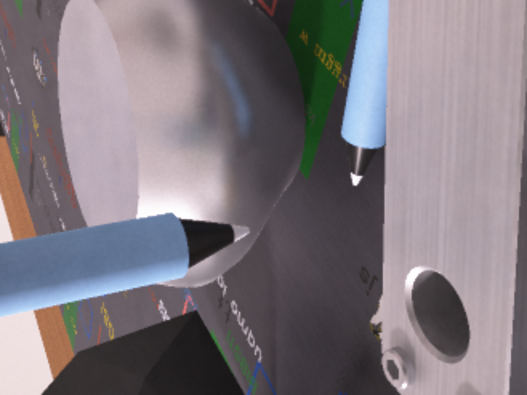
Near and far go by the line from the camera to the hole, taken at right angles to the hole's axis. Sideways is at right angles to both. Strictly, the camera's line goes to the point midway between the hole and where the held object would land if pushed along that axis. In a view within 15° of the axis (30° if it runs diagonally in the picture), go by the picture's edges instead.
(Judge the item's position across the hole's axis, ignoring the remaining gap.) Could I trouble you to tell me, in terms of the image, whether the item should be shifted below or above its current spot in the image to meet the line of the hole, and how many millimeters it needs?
Below, 19.1 mm

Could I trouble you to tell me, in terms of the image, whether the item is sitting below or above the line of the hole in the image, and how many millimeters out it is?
Above, 19.1 mm

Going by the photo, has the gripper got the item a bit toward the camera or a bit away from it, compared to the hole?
A bit away from the camera, 30.1 mm.
